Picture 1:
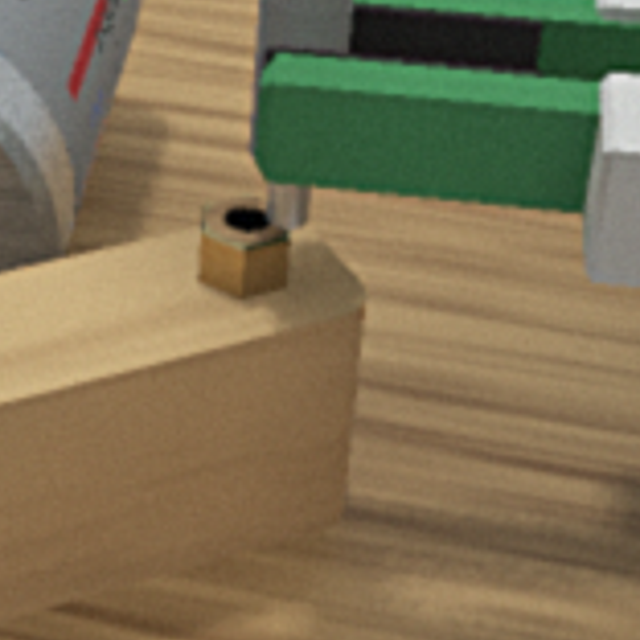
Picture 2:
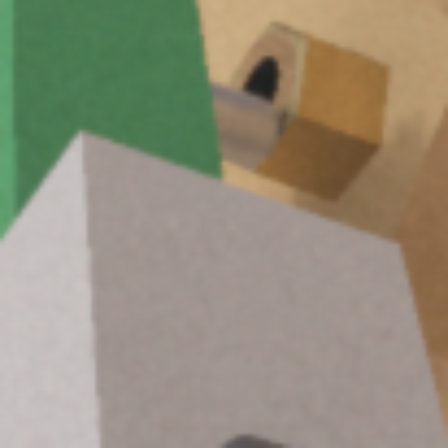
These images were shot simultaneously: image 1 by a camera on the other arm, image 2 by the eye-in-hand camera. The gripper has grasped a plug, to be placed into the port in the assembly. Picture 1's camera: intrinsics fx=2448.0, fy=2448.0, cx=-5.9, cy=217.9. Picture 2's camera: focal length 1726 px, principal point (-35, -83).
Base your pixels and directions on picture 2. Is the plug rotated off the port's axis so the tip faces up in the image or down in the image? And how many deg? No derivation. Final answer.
0 degrees

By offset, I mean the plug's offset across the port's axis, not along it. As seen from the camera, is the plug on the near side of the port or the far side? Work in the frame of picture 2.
near

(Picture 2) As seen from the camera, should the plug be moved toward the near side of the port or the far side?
far
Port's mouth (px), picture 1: (247, 219)
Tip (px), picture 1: (287, 222)
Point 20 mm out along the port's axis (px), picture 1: (256, 87)
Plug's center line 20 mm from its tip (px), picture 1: (298, 89)
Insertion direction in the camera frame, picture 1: [0.00, 0.83, 0.56]
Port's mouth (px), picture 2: (258, 93)
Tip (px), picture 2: (266, 138)
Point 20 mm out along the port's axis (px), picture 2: (34, 9)
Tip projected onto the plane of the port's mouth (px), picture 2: (267, 139)
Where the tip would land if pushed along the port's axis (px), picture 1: (287, 223)

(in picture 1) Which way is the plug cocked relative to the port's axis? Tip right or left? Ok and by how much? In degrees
0 degrees
